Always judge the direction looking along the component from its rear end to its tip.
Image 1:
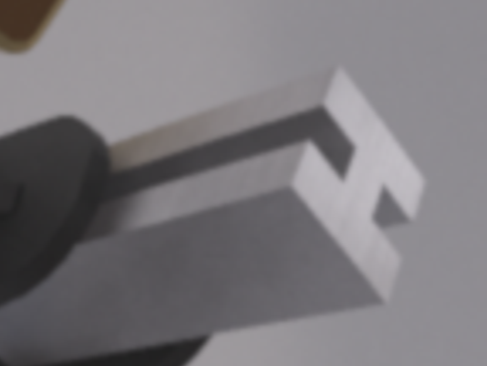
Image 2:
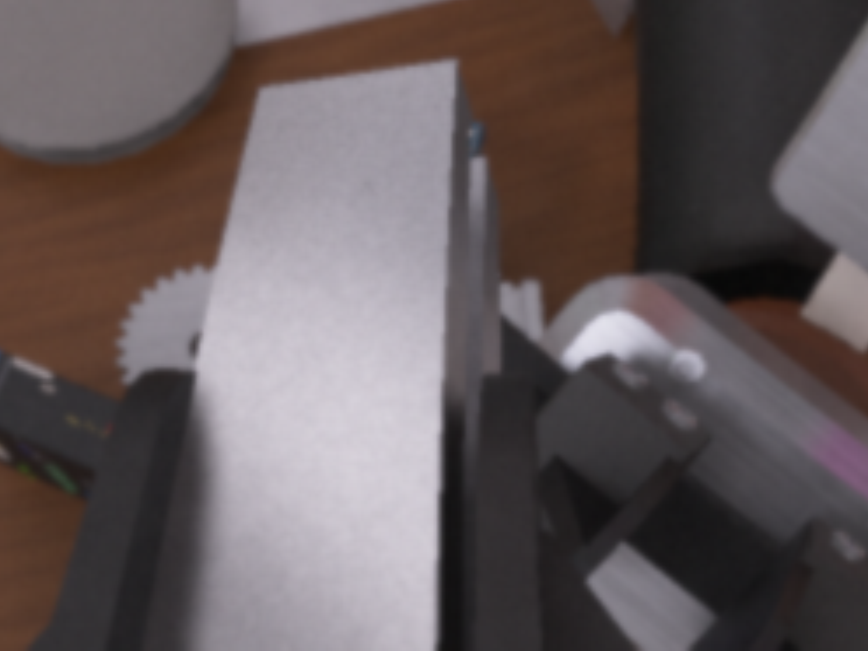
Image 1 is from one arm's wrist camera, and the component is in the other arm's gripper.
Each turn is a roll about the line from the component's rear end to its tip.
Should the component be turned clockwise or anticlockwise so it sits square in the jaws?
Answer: Clockwise
